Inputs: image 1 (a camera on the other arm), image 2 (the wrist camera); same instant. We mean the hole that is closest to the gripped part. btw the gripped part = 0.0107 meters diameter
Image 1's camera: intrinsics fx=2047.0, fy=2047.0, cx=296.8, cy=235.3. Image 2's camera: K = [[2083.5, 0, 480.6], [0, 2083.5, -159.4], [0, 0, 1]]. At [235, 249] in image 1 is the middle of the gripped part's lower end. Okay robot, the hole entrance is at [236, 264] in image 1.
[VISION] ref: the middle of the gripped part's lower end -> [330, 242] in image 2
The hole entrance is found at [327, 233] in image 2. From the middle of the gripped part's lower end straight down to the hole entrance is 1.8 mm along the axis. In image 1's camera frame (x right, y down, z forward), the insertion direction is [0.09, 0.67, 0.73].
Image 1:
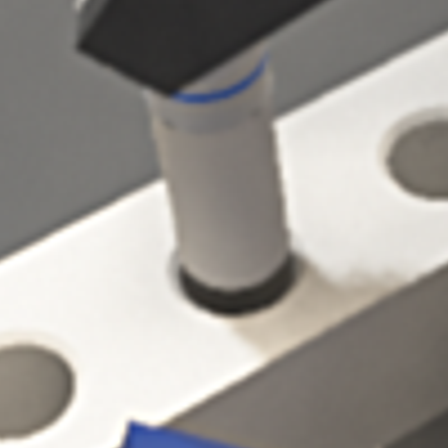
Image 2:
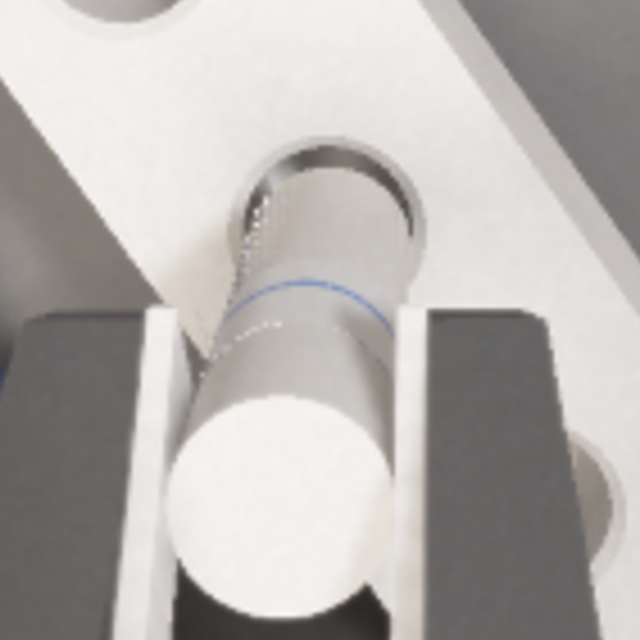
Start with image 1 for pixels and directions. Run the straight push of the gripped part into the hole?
Yes. It's lined up and straight, so slide it straight in.
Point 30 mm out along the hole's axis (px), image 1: [196, 27]
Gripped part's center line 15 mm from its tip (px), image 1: [216, 136]
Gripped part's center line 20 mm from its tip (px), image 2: [310, 347]
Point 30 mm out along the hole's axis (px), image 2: [294, 399]
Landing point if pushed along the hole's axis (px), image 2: [331, 234]
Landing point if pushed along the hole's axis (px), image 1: [237, 262]
